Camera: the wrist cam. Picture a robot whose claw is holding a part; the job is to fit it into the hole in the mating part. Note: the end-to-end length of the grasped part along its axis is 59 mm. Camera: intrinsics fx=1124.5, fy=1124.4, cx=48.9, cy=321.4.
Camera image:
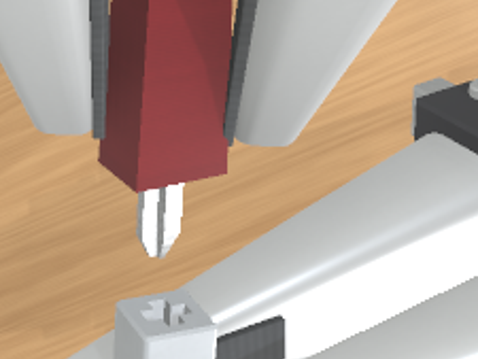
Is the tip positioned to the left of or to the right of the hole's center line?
left
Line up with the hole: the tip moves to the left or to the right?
right
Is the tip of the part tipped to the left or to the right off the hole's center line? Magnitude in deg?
right, 0.6°
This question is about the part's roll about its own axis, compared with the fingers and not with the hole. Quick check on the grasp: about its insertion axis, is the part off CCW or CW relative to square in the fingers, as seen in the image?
CCW
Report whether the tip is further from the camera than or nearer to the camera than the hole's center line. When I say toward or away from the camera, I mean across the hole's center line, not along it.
further
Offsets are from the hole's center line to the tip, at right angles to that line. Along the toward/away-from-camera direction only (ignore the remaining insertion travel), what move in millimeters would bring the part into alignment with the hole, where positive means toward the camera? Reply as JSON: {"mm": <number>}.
{"mm": 4.6}
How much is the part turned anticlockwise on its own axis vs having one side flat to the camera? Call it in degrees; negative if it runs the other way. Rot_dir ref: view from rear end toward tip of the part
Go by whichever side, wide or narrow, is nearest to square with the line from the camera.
+31.1
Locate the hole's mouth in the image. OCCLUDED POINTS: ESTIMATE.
[166, 312]
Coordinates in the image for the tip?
[157, 254]
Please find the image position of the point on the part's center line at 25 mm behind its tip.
[169, 37]
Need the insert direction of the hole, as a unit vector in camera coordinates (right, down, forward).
[-0.01, 0.85, 0.53]
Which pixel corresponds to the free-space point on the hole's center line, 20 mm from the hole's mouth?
[179, 145]
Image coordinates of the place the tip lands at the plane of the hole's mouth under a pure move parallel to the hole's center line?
[154, 290]
